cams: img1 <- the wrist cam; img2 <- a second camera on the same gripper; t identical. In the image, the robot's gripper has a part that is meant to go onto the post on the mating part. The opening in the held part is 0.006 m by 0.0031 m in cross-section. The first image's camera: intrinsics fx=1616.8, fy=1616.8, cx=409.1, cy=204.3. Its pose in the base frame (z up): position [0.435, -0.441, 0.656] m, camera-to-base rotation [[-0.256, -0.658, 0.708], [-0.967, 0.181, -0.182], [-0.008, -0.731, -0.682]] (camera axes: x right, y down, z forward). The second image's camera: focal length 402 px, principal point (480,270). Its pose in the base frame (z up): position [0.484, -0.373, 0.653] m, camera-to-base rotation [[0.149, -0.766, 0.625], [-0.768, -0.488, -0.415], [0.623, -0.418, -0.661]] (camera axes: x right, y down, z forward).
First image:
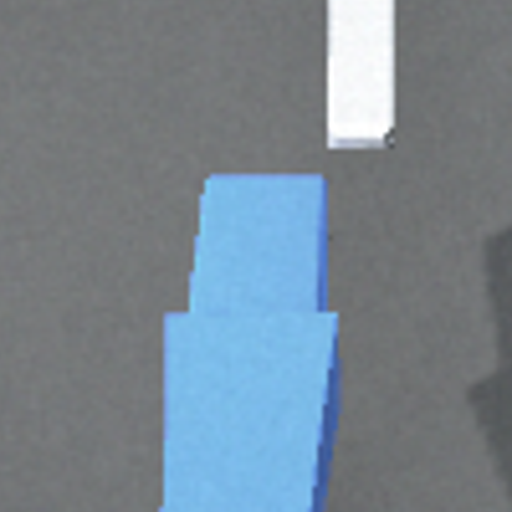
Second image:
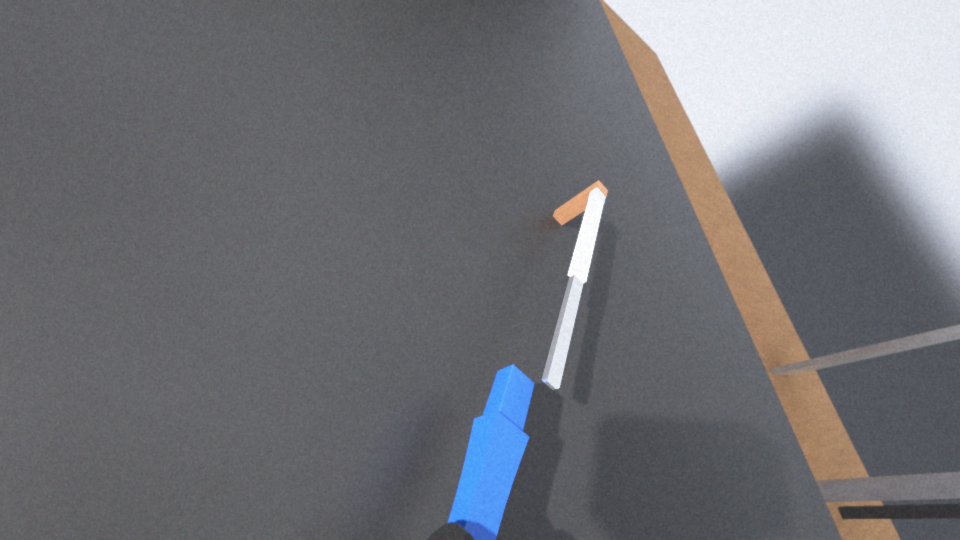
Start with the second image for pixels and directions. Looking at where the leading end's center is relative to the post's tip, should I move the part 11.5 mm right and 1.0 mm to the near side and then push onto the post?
Not yet. Tilt the part's rear end 2 degrees to the far side, pivoting on its leading end. Then make that move, and slide it straight on.
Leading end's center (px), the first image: (268,209)
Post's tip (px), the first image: (360,141)
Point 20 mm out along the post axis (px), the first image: (358,306)
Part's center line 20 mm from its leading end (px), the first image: (255,367)
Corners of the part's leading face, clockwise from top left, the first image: (204,175), (326,174), (329,241), (211,242)
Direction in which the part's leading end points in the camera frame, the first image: [-0.01, -0.64, 0.77]
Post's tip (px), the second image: (550,385)
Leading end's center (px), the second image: (516,376)
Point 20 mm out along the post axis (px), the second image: (536,441)
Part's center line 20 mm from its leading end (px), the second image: (500,430)
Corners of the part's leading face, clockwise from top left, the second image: (496,370), (513,363), (535,383), (518,389)
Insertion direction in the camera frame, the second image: [0.33, -0.63, 0.71]
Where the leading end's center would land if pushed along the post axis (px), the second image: (516,376)
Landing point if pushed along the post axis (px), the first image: (268,206)

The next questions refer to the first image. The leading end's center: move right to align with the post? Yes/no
Yes

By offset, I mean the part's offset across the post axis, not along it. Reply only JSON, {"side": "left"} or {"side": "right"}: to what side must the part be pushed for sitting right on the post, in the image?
{"side": "right"}
